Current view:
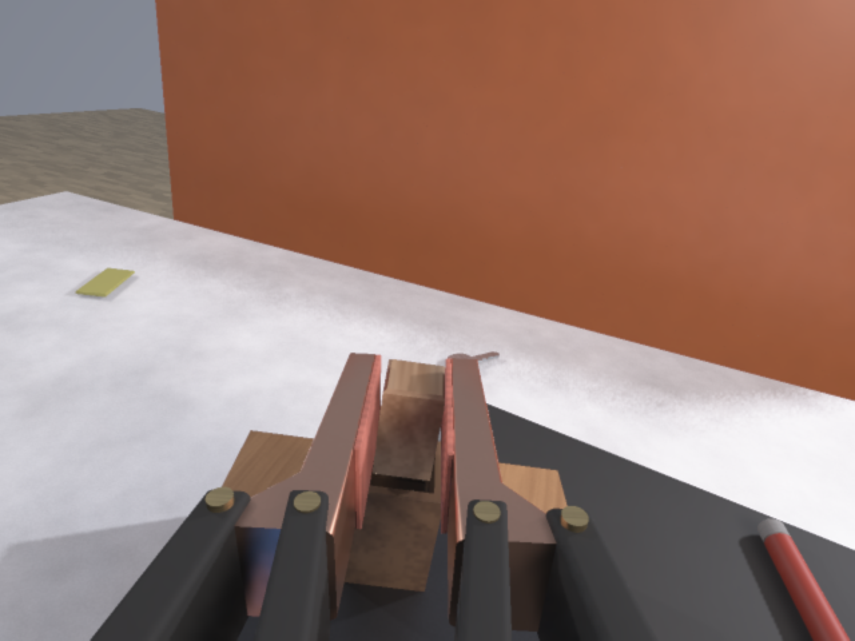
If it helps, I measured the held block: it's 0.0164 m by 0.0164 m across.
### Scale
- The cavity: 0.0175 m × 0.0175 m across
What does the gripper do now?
It's lined up and straight, so guide it straight in.
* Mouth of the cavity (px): [401, 464]
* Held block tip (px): [402, 459]
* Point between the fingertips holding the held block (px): [412, 391]
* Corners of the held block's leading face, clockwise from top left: [381, 440], [427, 446], [426, 480], [375, 473]
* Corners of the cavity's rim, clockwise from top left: [376, 440], [431, 448], [429, 489], [368, 481]
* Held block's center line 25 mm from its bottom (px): [414, 390]
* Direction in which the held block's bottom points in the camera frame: [-0.14, 0.88, 0.45]
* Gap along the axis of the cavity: 1.8 mm
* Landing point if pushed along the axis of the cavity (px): [402, 463]
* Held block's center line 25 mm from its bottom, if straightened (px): [413, 390]
